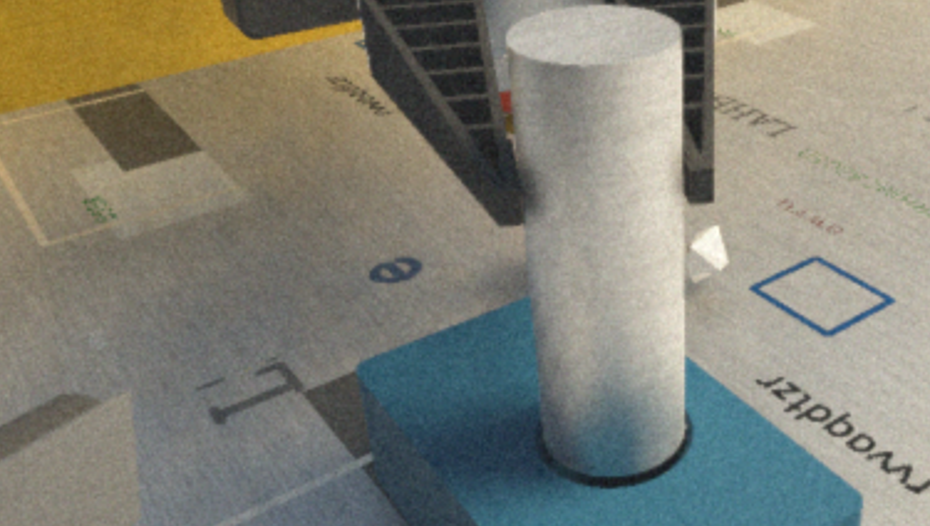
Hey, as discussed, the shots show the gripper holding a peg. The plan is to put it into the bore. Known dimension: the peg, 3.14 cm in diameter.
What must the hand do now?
It's lined up and straight, so guide it straight in.

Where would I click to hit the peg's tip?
[614, 427]

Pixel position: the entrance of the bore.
[614, 432]

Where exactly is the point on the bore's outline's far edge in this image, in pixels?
[611, 387]

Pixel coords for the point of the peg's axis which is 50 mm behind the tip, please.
[604, 232]

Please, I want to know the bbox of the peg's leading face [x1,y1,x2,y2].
[543, 383, 685, 476]

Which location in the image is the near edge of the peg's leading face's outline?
[617, 476]

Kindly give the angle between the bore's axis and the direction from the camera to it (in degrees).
49.6°

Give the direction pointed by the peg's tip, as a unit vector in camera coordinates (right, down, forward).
[0.01, 0.87, 0.50]

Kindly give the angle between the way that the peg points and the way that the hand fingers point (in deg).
91.1°

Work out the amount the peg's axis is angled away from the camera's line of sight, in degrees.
49.7°

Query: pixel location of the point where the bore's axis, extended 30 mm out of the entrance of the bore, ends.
[608, 321]

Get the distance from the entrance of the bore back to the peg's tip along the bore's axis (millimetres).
1.6 mm

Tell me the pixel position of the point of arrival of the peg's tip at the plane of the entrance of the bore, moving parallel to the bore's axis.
[614, 432]

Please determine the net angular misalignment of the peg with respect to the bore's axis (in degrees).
0.2°
